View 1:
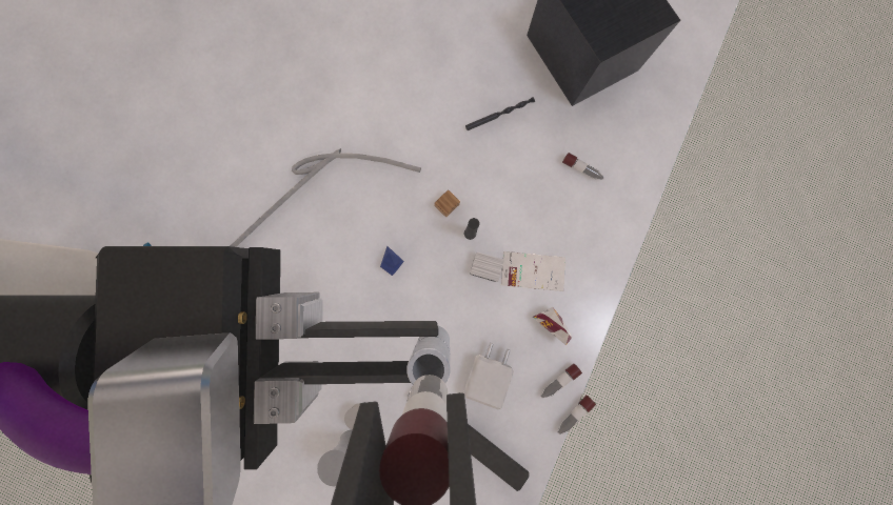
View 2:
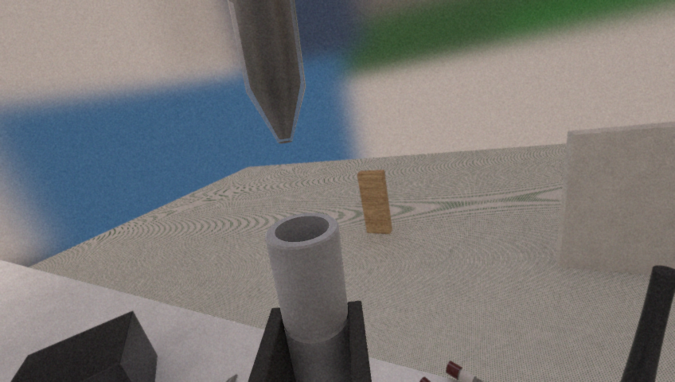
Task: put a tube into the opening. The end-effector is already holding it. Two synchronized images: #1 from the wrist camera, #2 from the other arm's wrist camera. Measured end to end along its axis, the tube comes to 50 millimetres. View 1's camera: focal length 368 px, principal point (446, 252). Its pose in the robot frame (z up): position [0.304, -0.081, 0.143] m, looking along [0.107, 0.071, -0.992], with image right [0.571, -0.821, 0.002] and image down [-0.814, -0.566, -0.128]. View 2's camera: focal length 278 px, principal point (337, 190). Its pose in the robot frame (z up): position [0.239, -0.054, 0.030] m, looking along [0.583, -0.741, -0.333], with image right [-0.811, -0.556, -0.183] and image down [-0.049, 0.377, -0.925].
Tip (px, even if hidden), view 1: (431, 383)
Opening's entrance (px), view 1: (428, 370)
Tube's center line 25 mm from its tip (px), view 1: (425, 414)
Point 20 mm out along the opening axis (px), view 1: (424, 388)
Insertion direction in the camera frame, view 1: [0.01, 0.04, 1.00]
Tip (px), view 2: (285, 142)
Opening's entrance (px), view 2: (302, 227)
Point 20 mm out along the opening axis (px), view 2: (287, 134)
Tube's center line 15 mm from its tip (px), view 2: (271, 59)
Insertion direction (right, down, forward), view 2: [0.10, 0.93, 0.34]
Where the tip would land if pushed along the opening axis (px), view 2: (298, 224)
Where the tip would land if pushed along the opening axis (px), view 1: (433, 367)
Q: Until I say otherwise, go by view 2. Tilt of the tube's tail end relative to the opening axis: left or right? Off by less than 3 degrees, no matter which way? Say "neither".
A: neither
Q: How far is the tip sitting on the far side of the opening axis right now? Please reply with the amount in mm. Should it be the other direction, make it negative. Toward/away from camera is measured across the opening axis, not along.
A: 2
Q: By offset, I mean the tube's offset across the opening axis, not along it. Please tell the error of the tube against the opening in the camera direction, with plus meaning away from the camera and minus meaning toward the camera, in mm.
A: +2 mm
